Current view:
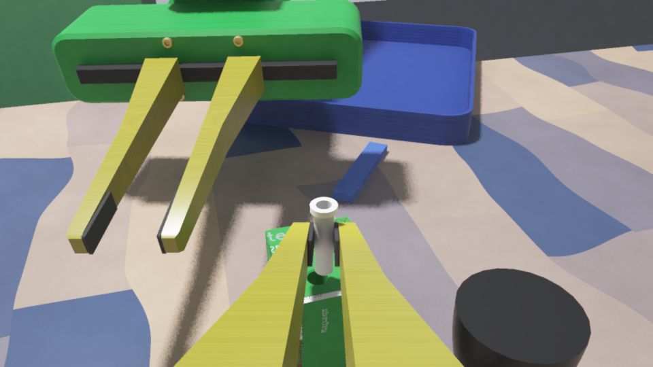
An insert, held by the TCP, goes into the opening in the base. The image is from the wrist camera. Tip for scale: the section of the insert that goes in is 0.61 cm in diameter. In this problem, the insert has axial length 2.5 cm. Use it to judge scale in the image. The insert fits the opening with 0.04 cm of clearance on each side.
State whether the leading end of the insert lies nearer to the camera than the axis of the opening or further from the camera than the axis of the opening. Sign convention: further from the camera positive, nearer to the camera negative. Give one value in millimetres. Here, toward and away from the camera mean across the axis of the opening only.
-2.4
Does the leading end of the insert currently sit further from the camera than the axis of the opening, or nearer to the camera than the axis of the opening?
nearer
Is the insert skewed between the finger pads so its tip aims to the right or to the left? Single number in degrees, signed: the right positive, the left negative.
0.0
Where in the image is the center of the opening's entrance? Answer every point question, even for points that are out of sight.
[317, 276]
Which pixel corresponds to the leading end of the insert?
[324, 269]
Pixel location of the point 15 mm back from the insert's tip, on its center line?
[324, 231]
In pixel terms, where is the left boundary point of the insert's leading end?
[314, 269]
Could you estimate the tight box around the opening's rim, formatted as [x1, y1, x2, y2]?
[307, 269, 328, 283]
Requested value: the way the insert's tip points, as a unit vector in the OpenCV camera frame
[0.00, 0.85, 0.53]
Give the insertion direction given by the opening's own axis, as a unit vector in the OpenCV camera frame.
[0.00, 0.85, 0.53]
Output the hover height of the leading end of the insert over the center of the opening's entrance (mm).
5.2
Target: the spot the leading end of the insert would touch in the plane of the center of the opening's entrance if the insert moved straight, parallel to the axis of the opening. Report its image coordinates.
[324, 281]
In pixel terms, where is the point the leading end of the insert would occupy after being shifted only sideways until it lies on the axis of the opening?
[317, 264]
